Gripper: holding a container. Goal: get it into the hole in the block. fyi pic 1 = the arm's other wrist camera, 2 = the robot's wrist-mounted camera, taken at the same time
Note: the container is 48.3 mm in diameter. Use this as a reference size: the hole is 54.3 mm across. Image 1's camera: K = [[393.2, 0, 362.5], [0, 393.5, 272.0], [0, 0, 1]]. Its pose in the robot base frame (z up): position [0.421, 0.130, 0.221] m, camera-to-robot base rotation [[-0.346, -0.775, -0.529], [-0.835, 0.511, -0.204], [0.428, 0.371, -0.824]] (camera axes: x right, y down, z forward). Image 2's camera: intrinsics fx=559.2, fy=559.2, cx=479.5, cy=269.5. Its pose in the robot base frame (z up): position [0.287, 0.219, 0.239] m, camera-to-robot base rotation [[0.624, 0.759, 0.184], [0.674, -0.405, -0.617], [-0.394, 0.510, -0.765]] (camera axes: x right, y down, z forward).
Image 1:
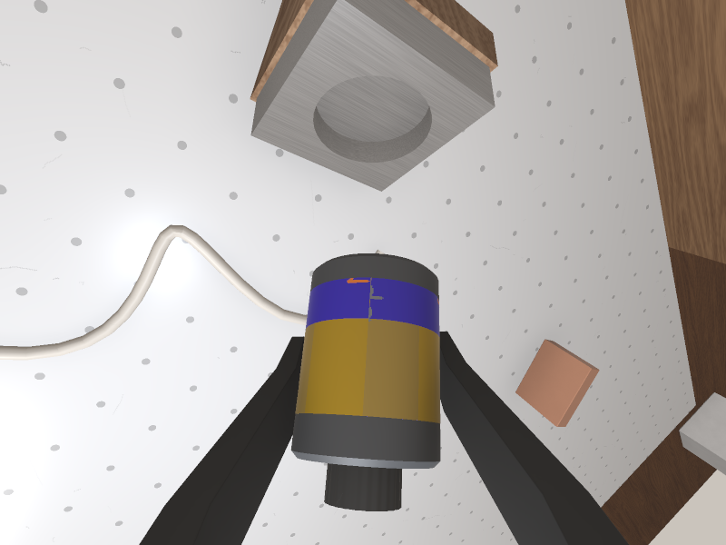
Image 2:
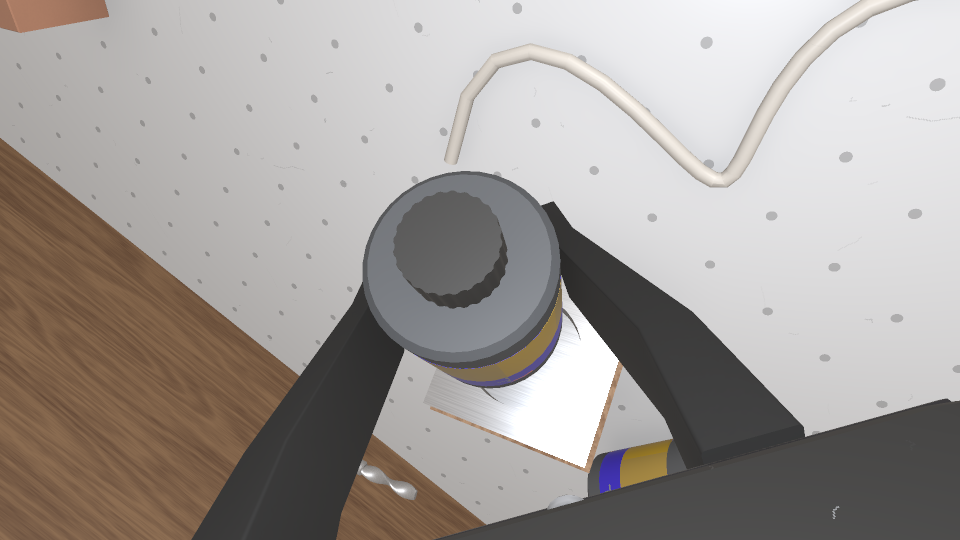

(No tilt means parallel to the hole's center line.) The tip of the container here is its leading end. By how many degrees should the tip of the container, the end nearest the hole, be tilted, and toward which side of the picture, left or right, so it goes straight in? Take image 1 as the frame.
3° to the left
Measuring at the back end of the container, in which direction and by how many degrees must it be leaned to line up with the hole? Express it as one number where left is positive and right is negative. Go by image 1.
-3°
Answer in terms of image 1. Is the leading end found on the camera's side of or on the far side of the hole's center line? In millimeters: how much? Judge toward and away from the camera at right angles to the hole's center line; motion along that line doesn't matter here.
Camera's side, 1 mm
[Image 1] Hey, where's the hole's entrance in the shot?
x=372, y=125
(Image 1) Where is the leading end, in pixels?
x=375, y=277
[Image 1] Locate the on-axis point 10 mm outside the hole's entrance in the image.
x=372, y=142
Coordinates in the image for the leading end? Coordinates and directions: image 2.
x=491, y=317
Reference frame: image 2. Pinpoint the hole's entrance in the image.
x=523, y=348
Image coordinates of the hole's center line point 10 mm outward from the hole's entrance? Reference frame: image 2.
x=520, y=345
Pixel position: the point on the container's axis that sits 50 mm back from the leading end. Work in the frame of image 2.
x=467, y=276
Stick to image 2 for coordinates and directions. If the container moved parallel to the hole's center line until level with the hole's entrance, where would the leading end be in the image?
x=519, y=351
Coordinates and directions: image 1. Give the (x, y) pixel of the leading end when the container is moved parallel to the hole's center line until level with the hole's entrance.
x=376, y=124
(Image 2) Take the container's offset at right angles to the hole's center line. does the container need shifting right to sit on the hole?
yes
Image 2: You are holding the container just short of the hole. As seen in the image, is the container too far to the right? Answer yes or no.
No
